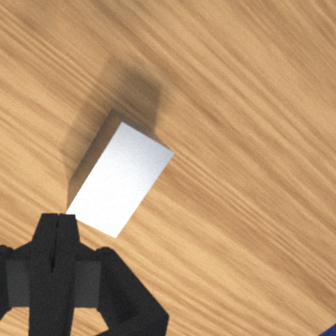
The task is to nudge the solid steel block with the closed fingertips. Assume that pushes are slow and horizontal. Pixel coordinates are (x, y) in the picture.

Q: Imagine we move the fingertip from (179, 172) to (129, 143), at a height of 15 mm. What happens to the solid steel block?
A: It slides, and turns counterclockwise by about 45° (seen from above).
